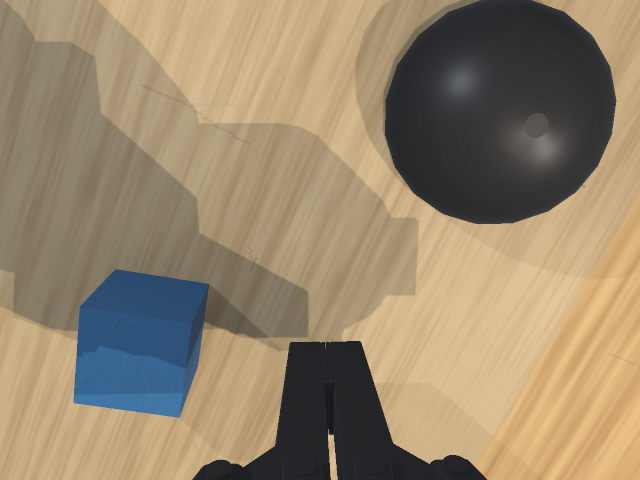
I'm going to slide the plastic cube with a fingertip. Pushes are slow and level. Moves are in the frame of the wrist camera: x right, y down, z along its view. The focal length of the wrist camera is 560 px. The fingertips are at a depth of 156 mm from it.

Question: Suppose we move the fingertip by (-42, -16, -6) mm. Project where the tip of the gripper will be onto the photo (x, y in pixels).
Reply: (170, 311)

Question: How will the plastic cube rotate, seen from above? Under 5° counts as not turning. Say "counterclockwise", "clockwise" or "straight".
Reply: counterclockwise

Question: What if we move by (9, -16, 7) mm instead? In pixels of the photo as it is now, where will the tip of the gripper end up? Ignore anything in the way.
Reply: (354, 304)
